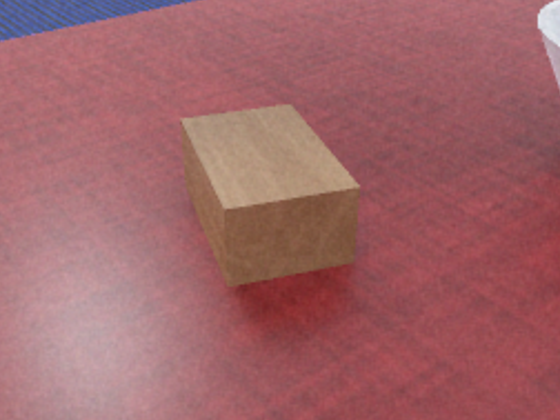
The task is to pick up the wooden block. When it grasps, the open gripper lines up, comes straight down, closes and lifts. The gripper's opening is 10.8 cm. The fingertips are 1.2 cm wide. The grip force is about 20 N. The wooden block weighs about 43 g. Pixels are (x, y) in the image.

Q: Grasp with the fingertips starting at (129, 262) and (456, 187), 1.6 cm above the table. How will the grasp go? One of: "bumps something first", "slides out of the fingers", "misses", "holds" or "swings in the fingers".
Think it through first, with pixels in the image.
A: Way in: clear.
The fingers overlap it by 1.2 cm from their tips.
Width at the pads: 4.0 cm
Once gripped, the pads press on it head-on.
Weight: about 43 g
Center of mass: (262, 186), 2.9 cm horizontally from the middle of where it's gripped
The pads can hold that.
Answer: holds
